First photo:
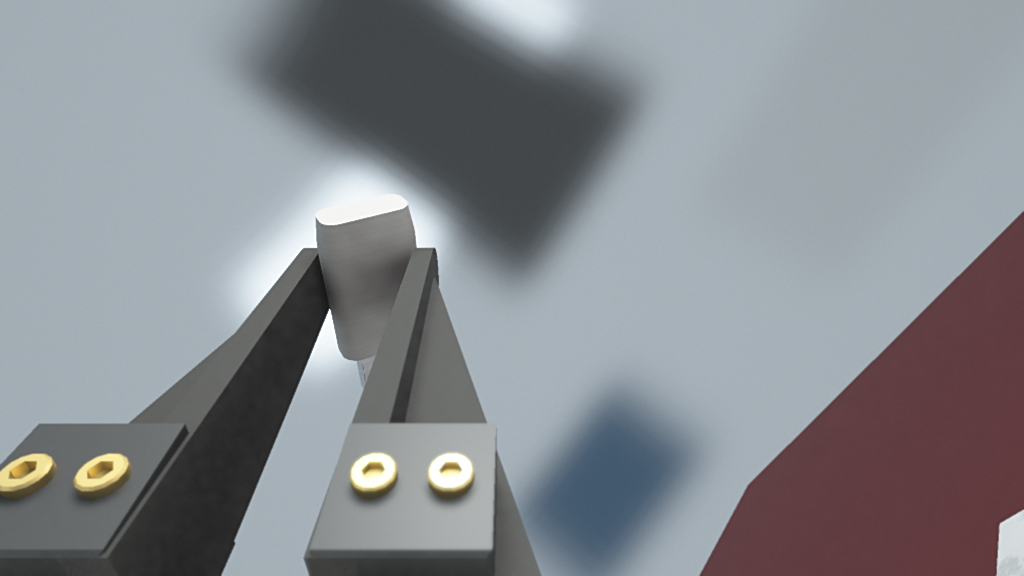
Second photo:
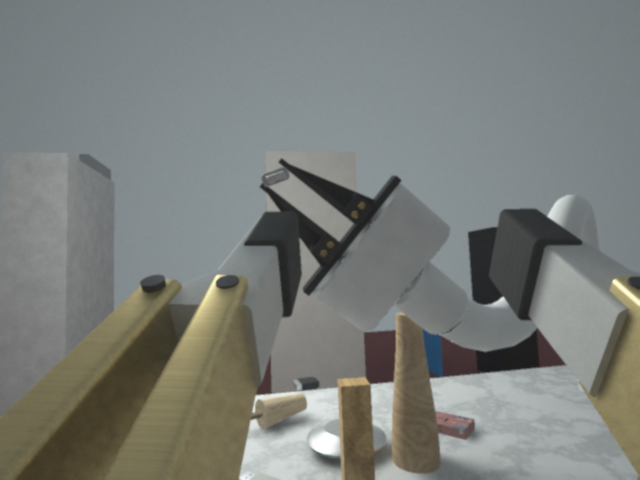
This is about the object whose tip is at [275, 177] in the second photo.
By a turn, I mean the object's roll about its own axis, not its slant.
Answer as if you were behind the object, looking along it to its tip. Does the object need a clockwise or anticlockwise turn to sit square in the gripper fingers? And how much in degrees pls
clockwise, 32°
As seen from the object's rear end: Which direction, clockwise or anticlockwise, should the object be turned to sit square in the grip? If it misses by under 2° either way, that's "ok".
clockwise
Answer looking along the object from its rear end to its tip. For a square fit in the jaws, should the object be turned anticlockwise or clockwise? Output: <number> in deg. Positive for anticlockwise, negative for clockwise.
-32
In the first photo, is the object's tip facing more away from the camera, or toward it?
away
